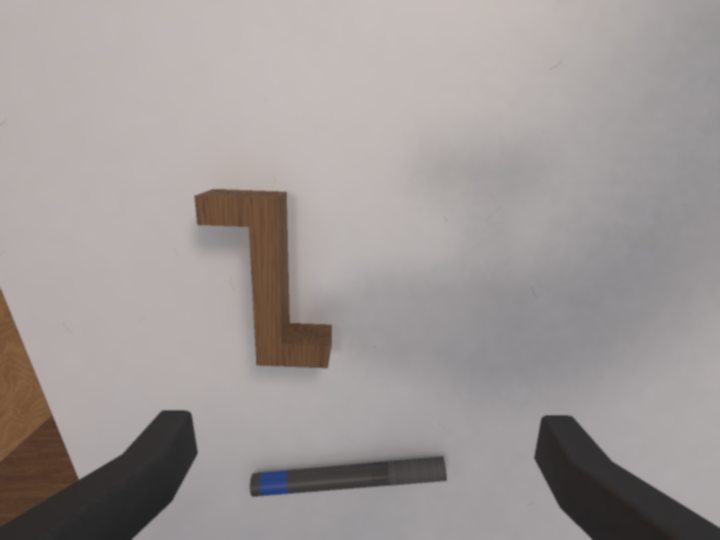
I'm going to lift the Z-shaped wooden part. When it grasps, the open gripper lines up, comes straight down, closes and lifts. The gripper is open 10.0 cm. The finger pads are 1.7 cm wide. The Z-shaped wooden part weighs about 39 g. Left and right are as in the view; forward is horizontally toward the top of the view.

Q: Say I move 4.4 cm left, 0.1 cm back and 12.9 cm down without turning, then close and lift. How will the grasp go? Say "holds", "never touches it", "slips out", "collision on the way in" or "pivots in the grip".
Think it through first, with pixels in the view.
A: Open fingertips: (209, 282) and (375, 283)
Their height above the table: 1.0 cm
Way in: clear.
The fingers overlap it by 1.7 cm from their tips.
Width at the pads: 1.6 cm
Once gripped, the pads press on it head-on.
Weight: about 39 g
Center of mass: (271, 279), 0.3 cm horizontally from the middle of where it's gripped
The pads can hold that.
Answer: holds

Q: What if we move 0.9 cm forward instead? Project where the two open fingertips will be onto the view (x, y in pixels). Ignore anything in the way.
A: (190, 407) and (542, 411)

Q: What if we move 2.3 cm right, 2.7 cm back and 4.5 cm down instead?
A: (301, 410) and (540, 413)

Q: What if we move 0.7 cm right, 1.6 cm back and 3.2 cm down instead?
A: (253, 408) and (517, 412)

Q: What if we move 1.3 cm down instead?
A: (211, 406) and (521, 410)

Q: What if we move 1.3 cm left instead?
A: (150, 433) and (491, 438)

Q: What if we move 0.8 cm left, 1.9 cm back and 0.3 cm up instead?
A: (173, 490) and (505, 496)

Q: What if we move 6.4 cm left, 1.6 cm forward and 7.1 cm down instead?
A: (112, 292) and (333, 294)

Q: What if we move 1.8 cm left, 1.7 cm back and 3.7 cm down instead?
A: (192, 402) and (445, 405)
